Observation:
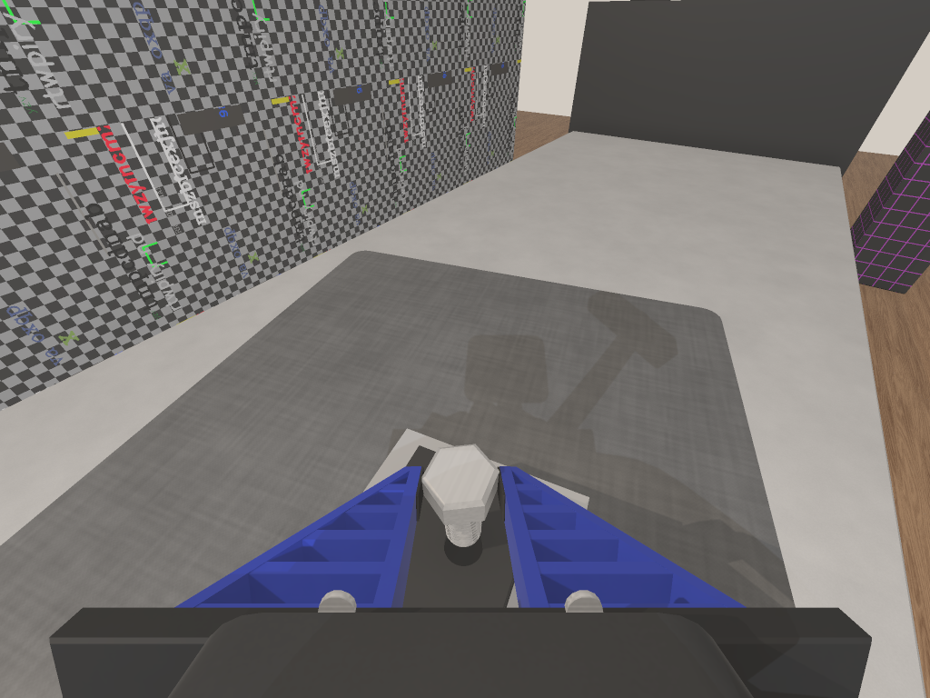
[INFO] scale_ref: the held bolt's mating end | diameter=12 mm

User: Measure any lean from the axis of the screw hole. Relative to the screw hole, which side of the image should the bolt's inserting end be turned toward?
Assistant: Left

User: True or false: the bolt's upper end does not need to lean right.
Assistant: false

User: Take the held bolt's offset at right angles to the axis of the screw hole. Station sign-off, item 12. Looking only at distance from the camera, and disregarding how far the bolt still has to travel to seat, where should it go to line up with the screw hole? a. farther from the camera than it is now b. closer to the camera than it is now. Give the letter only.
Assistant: b

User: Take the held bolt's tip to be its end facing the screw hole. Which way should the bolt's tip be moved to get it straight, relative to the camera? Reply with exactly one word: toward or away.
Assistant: toward

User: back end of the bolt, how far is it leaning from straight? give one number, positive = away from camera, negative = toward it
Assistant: -2.3°

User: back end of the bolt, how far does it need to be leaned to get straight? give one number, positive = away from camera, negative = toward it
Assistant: +2.3°
